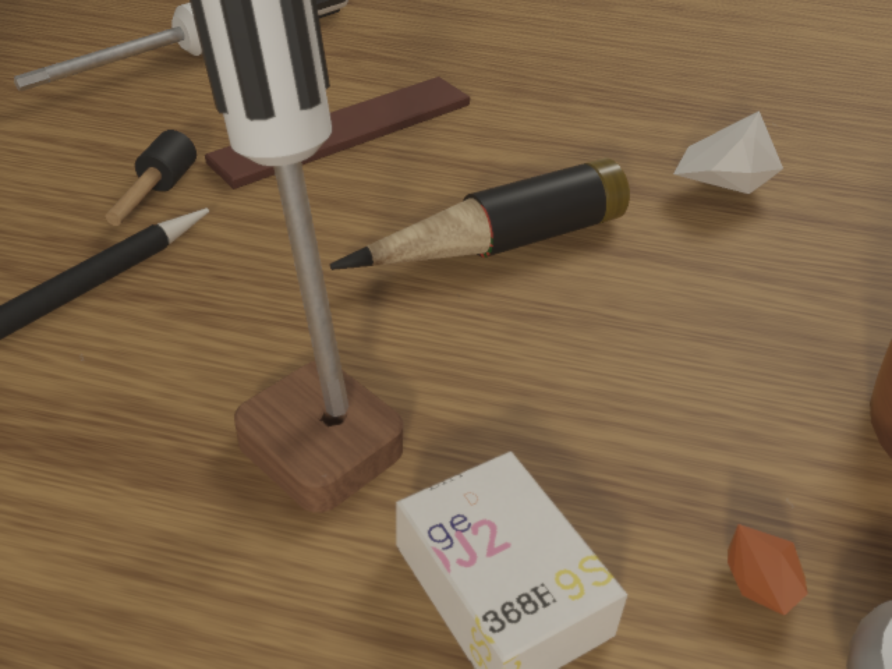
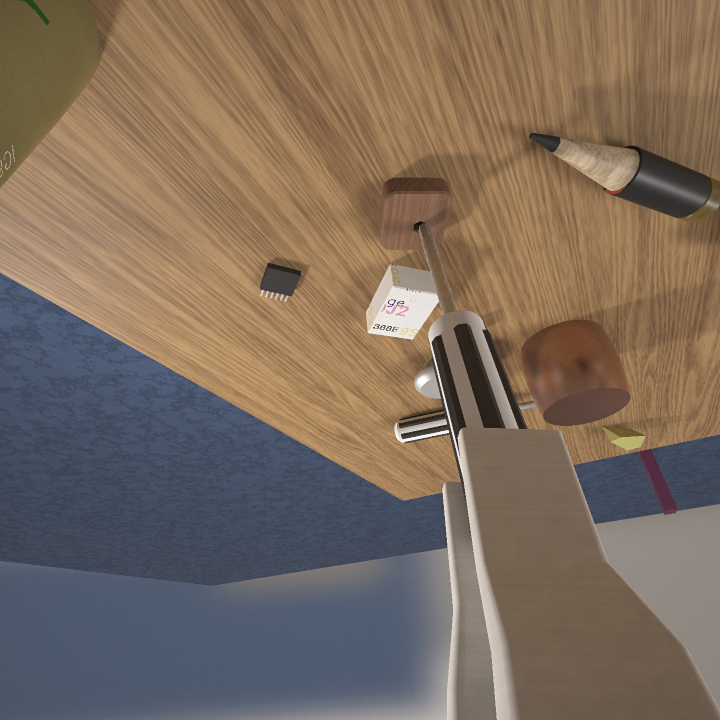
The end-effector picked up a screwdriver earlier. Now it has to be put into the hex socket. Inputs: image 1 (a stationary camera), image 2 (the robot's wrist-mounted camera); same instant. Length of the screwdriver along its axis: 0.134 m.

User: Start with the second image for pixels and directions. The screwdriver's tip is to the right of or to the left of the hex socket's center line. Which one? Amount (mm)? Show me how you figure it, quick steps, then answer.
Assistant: Leading end at (423, 227), hex socket at (420, 227)
Gap along the axis ≈ 0.5 mm
Pushed straight in, it lands at (423, 226)
Its miss has a component of 3.6 px to the right
Scale that way ≈ 2.42 px/mm
Offset = 3.6 / 2.42 = 1.5 mm
So: Right, 1.5 mm

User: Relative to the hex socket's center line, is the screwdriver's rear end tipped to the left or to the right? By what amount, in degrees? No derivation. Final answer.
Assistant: Right, 3°

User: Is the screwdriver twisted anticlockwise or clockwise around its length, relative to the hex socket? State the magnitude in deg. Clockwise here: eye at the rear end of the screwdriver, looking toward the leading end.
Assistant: Anticlockwise, 2°

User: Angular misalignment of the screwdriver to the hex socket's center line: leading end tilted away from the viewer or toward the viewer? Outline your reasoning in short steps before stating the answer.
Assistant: If it were straight, the screwdriver would be seen about 41° from end-on
It's seen about 32° from end-on
Its rear end leans 41 - 32 = 9° toward the viewer, so its leading end points away from the viewer
So: Away
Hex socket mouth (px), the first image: (332, 415)
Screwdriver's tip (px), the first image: (338, 410)
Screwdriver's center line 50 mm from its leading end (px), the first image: (295, 205)
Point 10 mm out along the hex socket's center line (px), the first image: (330, 383)
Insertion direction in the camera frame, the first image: [-0.03, 0.74, 0.68]
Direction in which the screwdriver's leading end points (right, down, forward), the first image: [0.09, 0.81, 0.58]
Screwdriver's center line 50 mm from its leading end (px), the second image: (447, 304)
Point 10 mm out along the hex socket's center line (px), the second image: (423, 243)
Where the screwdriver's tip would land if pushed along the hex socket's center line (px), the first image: (338, 412)

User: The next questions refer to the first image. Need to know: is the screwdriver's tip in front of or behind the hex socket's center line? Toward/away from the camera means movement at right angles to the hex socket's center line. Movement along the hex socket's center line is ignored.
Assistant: Behind
